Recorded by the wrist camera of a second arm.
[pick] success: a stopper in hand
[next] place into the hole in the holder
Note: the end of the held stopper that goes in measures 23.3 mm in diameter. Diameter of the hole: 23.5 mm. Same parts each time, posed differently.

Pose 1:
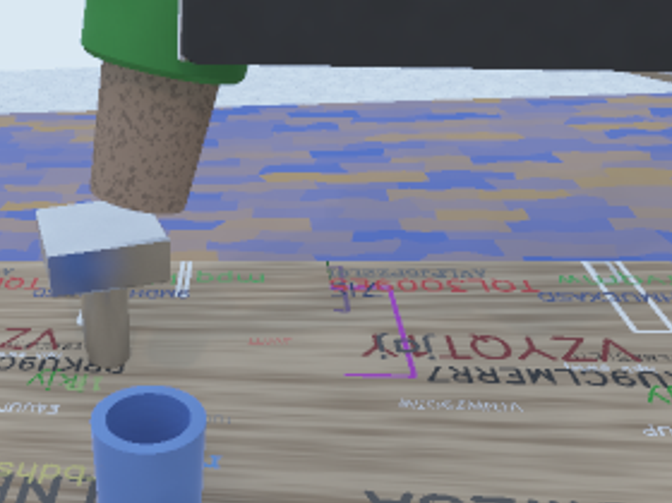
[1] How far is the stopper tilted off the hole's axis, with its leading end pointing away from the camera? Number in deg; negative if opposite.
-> -5
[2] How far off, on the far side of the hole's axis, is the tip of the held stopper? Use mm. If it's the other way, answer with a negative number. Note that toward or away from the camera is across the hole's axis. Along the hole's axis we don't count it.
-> 4.9

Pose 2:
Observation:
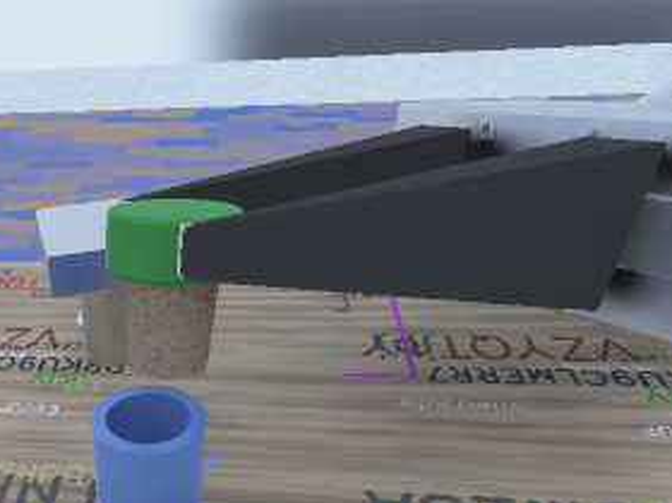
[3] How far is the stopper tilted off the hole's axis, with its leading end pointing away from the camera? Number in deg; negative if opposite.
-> -12
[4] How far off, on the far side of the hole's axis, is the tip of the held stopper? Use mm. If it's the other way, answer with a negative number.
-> 7.6

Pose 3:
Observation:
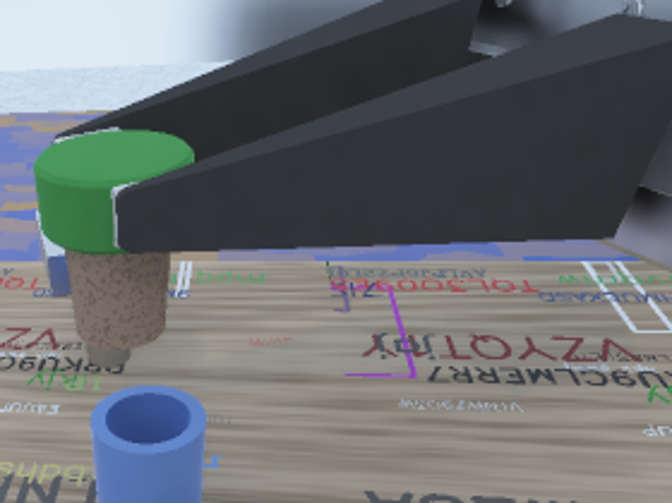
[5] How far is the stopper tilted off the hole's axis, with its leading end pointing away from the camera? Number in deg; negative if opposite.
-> 0
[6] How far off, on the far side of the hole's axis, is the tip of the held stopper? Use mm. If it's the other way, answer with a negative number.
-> -1.4

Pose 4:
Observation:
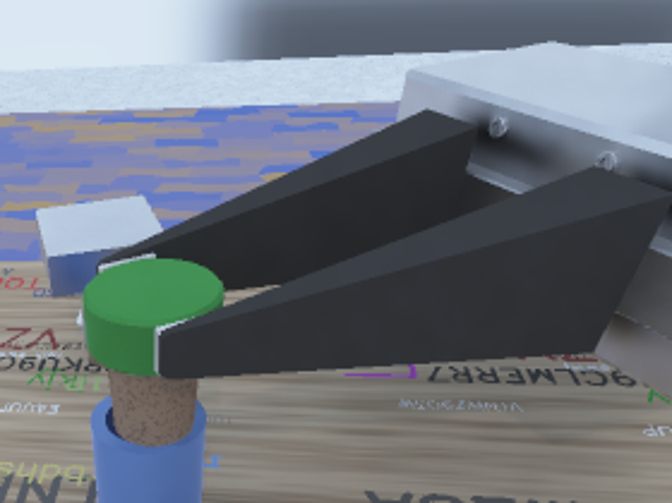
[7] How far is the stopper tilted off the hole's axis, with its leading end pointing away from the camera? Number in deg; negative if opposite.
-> 0
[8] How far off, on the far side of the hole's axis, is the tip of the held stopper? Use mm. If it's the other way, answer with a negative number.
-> -2.4

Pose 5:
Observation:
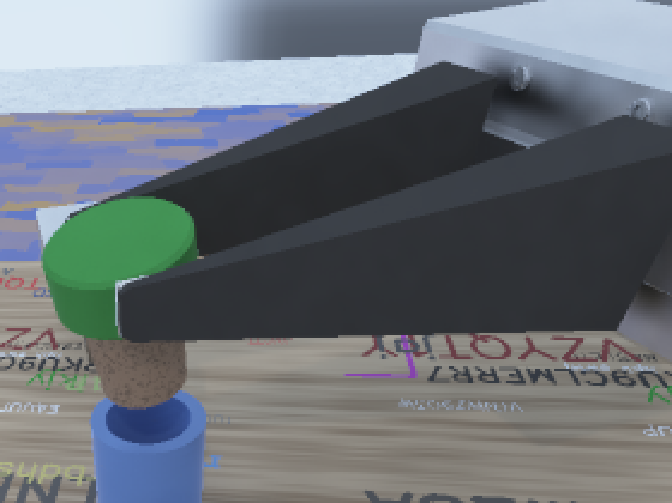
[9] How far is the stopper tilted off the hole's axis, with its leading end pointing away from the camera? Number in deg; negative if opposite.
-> 8
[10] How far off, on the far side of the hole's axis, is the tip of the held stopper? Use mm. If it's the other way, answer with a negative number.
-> -5.1

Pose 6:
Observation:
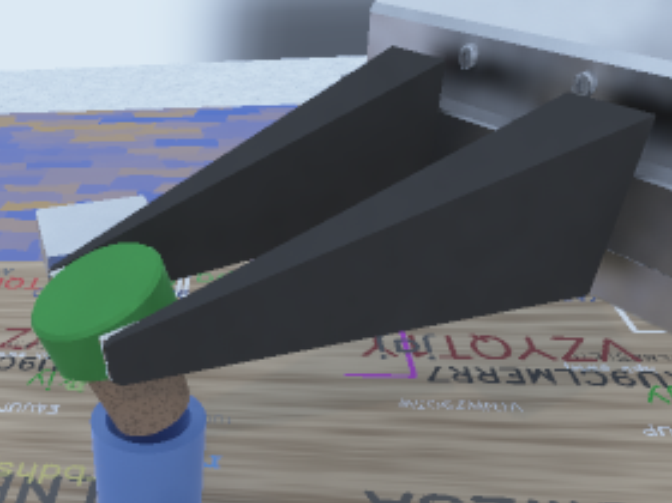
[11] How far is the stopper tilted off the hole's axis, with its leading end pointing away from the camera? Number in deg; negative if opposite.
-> 7
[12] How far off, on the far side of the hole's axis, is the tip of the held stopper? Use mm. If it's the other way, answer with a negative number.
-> -2.3

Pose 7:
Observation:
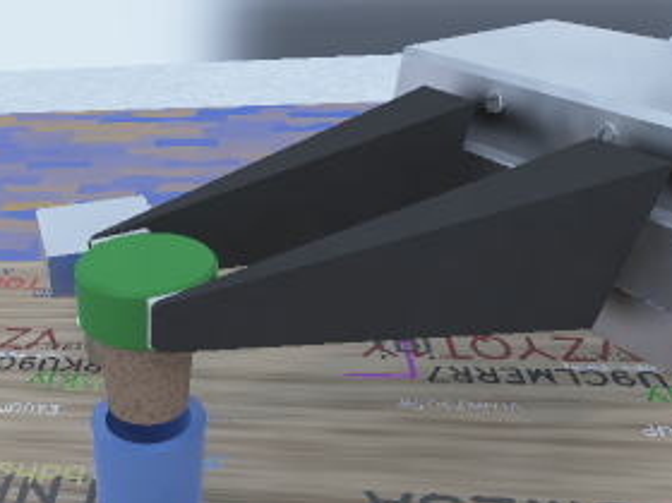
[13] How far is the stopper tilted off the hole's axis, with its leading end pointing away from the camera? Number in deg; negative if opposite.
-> 0
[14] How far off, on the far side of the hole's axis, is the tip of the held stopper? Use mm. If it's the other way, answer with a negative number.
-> 0.0

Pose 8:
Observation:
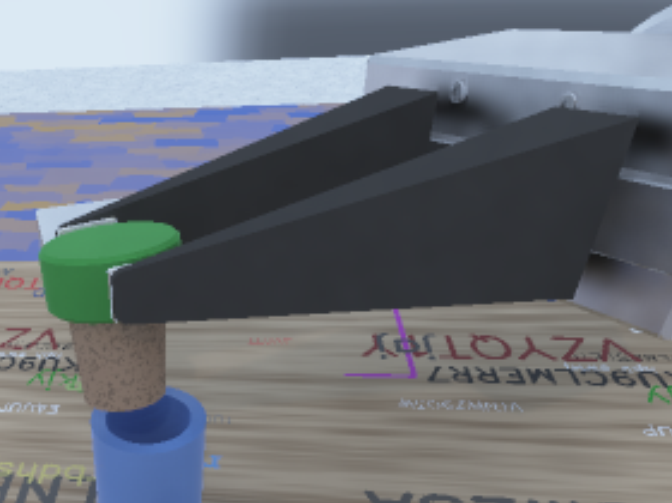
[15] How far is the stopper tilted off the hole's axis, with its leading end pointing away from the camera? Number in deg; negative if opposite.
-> -9
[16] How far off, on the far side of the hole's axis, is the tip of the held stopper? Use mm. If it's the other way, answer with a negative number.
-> -2.3
